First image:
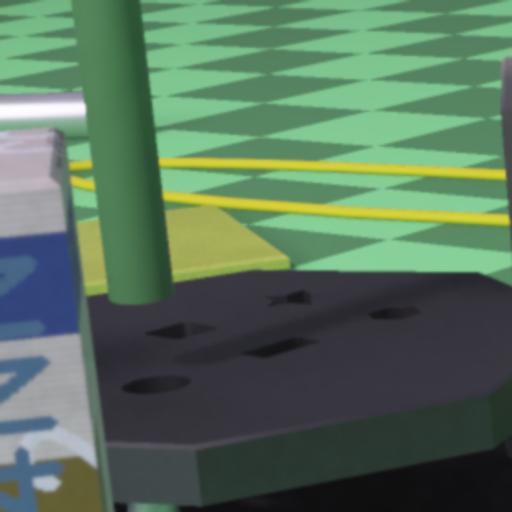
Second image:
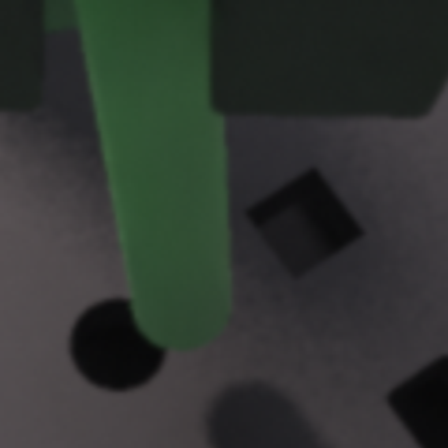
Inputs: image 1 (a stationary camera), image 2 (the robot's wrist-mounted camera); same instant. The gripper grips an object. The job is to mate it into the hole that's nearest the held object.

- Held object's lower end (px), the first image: x=141, y=294
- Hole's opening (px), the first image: x=156, y=384
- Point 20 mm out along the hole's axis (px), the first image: x=133, y=196
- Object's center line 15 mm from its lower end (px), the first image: x=124, y=156
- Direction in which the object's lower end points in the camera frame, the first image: [0.05, 0.93, 0.36]
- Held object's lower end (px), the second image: x=182, y=303
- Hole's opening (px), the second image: x=118, y=344
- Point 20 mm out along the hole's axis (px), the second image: x=118, y=248
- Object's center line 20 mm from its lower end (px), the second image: x=169, y=193
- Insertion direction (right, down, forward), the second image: [-0.02, 0.22, 0.98]
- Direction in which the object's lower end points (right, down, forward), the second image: [0.05, 0.22, 0.97]
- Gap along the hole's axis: 0.88 cm
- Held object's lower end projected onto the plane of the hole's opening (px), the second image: x=178, y=342
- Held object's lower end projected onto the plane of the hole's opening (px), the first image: x=151, y=375

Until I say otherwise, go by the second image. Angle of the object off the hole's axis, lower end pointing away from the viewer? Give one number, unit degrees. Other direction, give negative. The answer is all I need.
0

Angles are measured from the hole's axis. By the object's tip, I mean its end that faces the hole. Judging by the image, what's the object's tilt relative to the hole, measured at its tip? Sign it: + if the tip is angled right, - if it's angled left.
4°

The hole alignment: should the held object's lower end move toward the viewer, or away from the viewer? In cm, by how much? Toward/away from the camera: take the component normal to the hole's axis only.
0.04 cm toward

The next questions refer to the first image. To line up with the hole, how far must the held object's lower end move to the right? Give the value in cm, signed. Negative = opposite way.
+0.04

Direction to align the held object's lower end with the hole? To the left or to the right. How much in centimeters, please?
0.04 cm right

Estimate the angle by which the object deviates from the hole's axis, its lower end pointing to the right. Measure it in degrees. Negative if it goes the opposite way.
0

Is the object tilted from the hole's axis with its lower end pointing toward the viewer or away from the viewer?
Away

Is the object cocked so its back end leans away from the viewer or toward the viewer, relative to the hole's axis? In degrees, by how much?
4° toward
